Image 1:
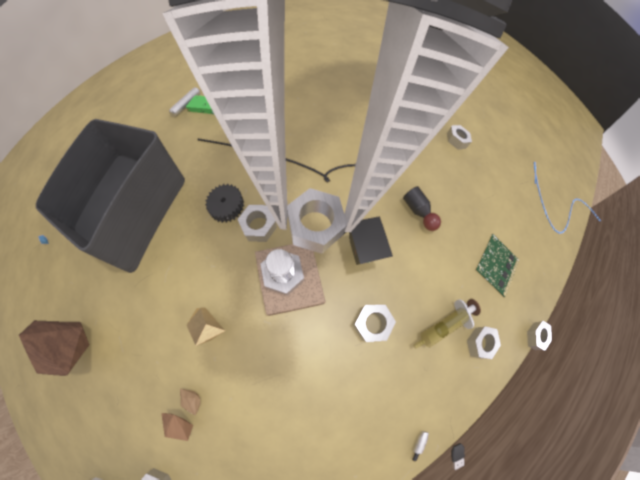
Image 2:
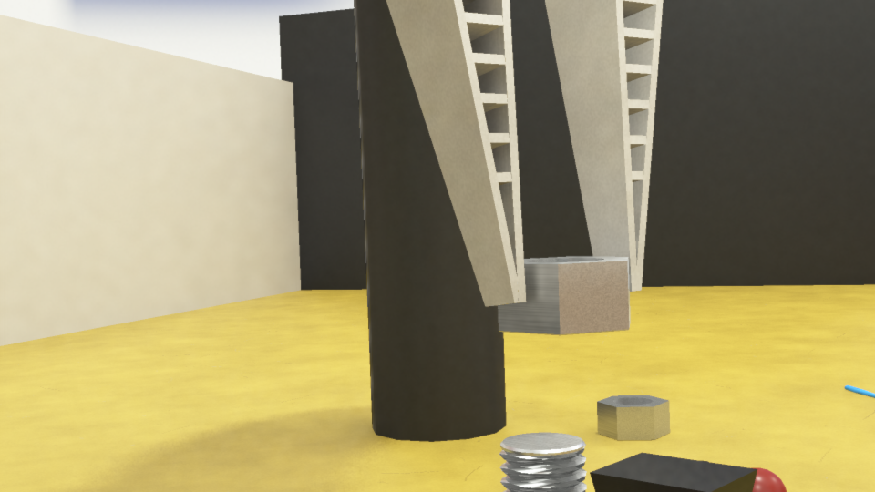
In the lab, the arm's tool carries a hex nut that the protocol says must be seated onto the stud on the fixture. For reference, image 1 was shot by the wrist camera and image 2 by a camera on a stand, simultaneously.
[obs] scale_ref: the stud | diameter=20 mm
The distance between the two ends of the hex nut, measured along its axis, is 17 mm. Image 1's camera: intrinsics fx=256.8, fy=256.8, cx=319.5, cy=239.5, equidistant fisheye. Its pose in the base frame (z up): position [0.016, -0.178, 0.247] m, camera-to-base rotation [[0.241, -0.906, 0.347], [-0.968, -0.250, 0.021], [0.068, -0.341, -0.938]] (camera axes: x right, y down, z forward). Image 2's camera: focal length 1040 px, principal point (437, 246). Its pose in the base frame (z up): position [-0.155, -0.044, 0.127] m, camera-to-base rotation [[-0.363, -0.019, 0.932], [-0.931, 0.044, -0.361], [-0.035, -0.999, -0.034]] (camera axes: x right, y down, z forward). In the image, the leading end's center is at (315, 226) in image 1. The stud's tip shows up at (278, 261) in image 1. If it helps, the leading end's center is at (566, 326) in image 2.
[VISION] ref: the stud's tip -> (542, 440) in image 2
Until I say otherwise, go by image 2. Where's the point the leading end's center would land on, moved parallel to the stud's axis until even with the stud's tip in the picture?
(568, 415)
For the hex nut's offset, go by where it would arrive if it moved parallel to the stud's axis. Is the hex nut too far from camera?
Yes
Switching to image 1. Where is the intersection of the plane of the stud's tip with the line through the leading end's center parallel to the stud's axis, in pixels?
(313, 238)
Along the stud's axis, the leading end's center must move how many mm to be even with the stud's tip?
22.7 mm
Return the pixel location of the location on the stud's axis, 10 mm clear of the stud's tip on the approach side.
(277, 257)
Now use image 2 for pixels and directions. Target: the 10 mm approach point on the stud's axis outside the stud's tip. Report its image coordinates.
(540, 397)
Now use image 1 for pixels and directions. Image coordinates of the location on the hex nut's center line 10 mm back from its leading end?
(316, 220)
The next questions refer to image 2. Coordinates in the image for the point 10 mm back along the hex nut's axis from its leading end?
(564, 287)
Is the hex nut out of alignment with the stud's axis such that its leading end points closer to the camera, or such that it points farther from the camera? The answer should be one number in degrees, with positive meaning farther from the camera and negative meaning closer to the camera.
0
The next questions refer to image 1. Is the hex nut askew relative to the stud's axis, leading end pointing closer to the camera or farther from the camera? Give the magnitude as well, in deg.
0°
